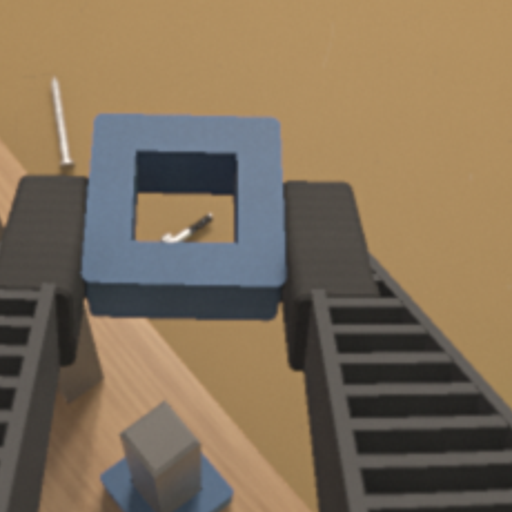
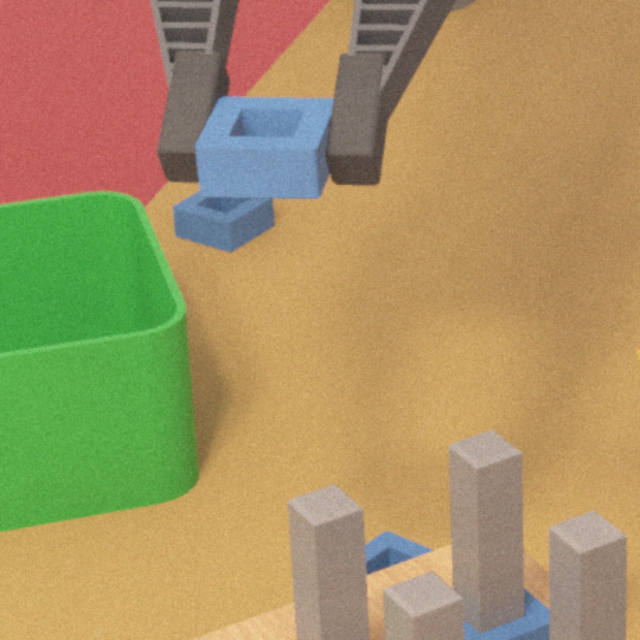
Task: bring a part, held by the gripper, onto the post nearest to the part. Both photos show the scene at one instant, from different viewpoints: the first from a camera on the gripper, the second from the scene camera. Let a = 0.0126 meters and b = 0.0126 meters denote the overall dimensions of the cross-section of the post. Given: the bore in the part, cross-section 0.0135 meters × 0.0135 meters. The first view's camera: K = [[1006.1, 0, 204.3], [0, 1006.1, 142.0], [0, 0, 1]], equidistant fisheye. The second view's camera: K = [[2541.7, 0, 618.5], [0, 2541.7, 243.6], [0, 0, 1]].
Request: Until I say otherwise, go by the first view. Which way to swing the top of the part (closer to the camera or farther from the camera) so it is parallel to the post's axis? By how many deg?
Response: Closer, 1.1°
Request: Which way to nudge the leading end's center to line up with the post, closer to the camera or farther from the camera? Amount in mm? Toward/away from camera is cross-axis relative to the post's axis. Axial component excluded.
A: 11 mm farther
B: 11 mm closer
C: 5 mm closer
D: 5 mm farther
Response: C
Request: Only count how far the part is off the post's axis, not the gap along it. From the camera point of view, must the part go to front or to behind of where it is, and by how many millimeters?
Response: To front, 5 mm
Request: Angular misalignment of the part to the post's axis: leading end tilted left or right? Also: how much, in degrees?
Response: Left, 1.4°
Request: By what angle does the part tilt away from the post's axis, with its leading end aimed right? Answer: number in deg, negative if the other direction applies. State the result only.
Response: -1.4
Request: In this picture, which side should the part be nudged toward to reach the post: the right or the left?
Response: It should be nudged toward the left.
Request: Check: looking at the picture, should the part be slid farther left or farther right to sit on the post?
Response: Farther left
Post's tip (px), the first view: (159, 437)
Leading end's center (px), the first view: (184, 236)
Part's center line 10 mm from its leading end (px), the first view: (185, 200)
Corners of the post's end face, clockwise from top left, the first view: (125, 433), (164, 404), (194, 441), (155, 470)
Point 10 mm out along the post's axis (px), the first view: (157, 424)
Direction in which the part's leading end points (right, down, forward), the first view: [-0.03, 0.55, 0.84]
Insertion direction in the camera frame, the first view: [0.00, 0.53, 0.85]
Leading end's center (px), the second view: (271, 171)
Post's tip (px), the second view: (325, 501)
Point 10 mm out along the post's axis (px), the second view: (323, 463)
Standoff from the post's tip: 85 mm
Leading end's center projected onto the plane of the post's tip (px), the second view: (292, 513)
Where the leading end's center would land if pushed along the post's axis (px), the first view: (189, 412)
